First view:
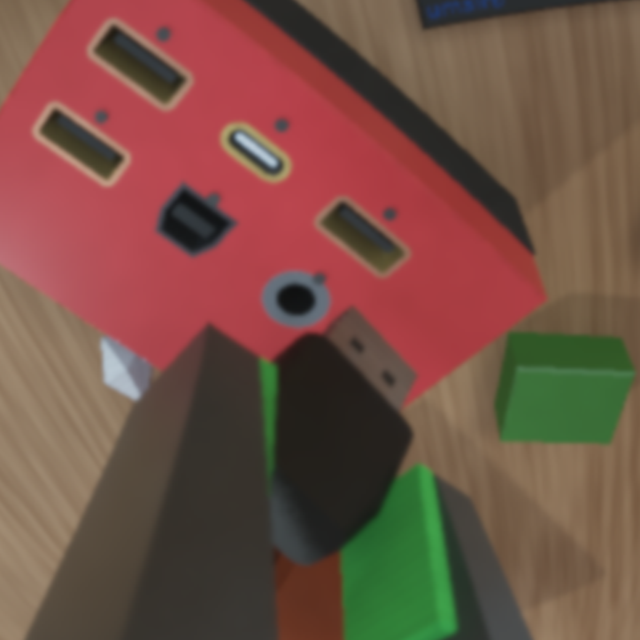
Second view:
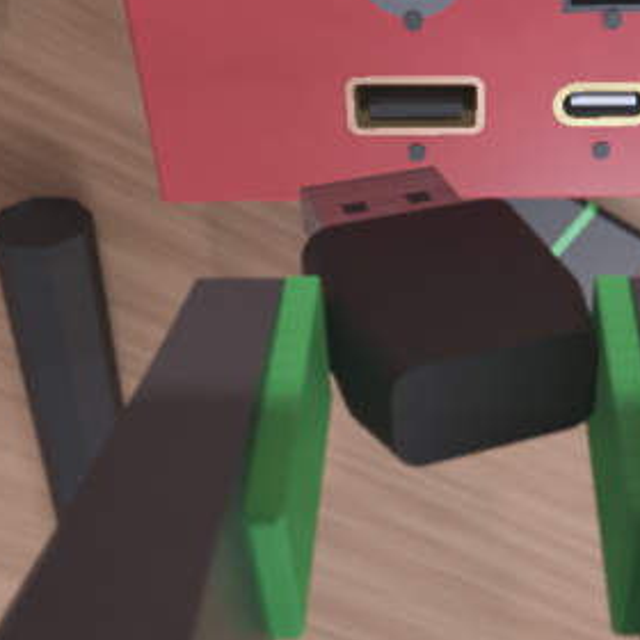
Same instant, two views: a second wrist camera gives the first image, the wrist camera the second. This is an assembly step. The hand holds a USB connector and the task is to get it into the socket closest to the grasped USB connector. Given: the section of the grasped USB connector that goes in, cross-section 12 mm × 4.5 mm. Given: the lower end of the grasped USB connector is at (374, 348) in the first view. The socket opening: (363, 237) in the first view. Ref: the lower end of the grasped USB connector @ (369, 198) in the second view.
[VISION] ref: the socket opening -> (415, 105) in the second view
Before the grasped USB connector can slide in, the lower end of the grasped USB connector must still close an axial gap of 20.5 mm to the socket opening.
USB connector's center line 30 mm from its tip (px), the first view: (277, 503)
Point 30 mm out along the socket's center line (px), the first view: (362, 374)
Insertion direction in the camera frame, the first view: [0.04, -0.67, 0.74]
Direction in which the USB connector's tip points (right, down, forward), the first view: [0.34, -0.53, 0.78]
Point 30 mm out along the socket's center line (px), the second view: (411, 280)
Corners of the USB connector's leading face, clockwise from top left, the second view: (298, 186), (435, 163), (436, 210), (303, 233)
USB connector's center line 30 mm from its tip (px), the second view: (496, 395)
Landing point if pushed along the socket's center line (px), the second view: (379, 90)
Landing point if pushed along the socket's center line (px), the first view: (373, 260)
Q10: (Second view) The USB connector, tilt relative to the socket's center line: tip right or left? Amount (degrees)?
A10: Left, 18 deg
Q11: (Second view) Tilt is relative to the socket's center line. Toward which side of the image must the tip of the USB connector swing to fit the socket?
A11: Right
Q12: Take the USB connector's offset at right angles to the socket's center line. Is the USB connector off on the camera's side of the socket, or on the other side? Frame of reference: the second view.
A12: the camera's side
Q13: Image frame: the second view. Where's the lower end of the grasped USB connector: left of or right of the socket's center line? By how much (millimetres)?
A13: Left, 3.8 mm
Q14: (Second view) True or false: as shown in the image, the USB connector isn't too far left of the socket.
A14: False
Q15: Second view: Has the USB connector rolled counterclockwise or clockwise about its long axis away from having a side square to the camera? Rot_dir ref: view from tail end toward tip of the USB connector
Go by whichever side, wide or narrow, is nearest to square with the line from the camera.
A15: Clockwise
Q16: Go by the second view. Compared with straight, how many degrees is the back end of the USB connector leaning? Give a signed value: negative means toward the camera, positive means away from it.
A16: -8°
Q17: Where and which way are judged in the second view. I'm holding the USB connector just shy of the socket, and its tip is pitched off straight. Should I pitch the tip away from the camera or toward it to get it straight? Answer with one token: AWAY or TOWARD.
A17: TOWARD
